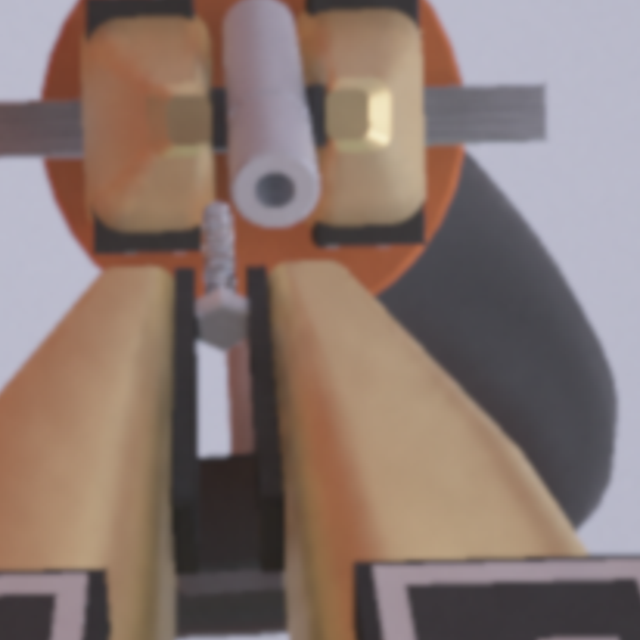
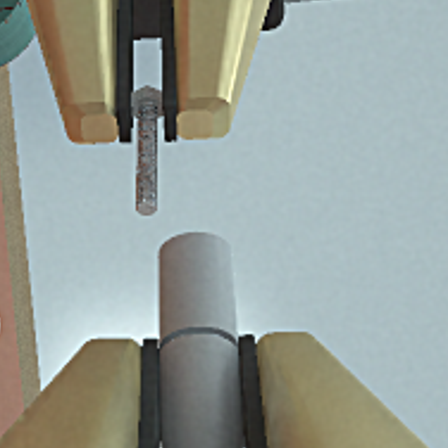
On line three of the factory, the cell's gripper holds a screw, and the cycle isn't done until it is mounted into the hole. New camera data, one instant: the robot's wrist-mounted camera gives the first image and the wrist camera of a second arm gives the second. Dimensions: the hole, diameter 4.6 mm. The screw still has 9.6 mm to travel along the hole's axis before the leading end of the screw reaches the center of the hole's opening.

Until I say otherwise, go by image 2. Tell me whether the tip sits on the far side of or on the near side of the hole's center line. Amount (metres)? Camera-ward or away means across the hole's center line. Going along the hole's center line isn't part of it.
Far side, 0.003 m
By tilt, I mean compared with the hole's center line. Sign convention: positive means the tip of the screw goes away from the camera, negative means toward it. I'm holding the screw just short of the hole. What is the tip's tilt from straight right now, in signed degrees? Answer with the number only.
-2
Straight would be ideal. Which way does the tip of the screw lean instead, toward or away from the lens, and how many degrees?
Toward the lens, 2°
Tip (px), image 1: [216, 214]
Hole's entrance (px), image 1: [274, 190]
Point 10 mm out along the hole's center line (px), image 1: [279, 237]
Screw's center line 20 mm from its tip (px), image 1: [221, 316]
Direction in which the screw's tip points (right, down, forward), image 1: [0.00, -0.45, 0.89]
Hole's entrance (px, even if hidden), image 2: [195, 252]
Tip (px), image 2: [146, 209]
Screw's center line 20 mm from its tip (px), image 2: [147, 106]
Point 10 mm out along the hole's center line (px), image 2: [193, 192]
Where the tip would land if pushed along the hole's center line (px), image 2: [146, 266]
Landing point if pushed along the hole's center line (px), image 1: [215, 170]
